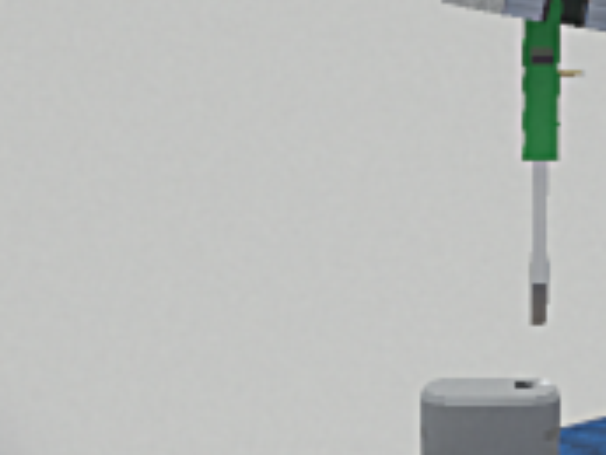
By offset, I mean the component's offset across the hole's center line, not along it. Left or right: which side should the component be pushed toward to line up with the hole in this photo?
left
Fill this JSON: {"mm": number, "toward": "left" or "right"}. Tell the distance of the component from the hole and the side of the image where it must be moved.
{"mm": 2.2, "toward": "left"}
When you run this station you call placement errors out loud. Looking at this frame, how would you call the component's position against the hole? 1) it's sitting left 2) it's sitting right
2
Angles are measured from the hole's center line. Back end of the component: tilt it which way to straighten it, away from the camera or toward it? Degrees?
Away from the camera, 10.8°
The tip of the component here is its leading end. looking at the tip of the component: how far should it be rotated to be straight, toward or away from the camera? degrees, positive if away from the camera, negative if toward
-10.8°
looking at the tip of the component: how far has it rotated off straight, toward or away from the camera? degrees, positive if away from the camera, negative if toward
+10.8°
